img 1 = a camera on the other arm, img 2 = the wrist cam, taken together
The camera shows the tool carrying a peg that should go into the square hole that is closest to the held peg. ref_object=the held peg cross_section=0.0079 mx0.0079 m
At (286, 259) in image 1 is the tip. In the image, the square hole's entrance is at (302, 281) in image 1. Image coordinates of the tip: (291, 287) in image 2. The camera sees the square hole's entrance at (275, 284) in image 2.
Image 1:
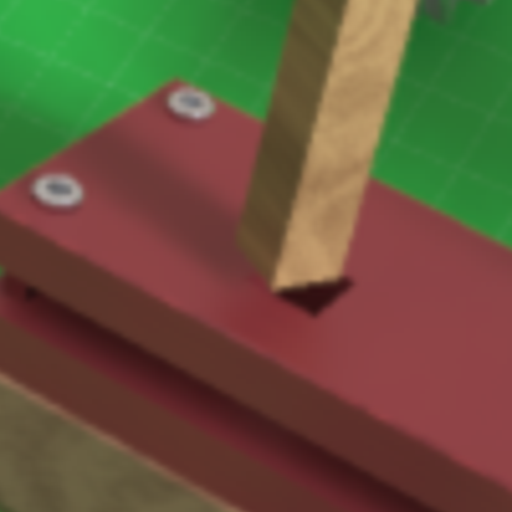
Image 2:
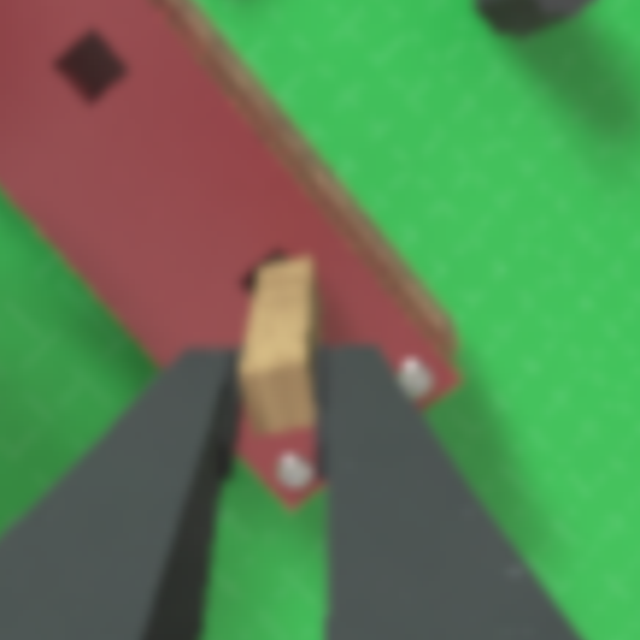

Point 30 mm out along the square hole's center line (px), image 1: (364, 31)
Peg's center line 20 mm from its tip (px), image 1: (330, 95)
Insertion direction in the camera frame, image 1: [-0.20, 0.82, 0.53]
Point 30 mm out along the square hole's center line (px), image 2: (269, 344)
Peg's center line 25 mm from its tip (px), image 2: (285, 334)
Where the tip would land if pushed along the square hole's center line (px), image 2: (291, 281)
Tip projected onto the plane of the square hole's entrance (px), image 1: (280, 285)
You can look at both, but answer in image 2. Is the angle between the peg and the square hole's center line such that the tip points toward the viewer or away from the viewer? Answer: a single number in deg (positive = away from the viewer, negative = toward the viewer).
+1
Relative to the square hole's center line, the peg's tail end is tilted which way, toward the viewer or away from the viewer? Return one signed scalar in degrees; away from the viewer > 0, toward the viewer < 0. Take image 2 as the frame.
-1
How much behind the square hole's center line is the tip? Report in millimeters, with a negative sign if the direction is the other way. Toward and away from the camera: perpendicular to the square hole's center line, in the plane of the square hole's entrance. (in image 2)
-0.7
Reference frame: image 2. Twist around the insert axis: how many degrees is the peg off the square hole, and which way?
28°, clockwise
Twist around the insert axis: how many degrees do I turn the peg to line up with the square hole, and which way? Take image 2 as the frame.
28°, counterclockwise
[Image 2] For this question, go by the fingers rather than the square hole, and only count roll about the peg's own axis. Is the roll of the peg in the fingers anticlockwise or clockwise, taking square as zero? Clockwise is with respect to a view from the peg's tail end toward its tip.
Anticlockwise
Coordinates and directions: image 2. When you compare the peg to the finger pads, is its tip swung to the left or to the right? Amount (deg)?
0°
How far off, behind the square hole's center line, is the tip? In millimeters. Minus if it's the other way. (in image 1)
-1.5
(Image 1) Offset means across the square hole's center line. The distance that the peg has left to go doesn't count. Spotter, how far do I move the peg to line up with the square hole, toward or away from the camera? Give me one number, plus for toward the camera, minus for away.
-1.5 mm
